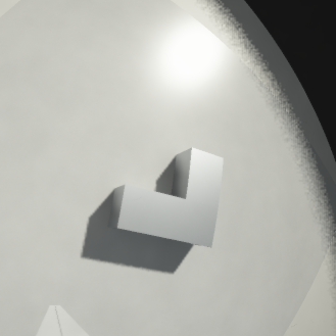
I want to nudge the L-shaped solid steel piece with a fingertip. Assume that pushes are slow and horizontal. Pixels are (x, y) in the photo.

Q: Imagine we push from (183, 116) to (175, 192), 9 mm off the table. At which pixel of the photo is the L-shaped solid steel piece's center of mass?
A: (175, 204)

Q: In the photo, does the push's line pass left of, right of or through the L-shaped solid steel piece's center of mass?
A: Through it

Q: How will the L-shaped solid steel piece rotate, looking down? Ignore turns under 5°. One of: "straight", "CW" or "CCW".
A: straight
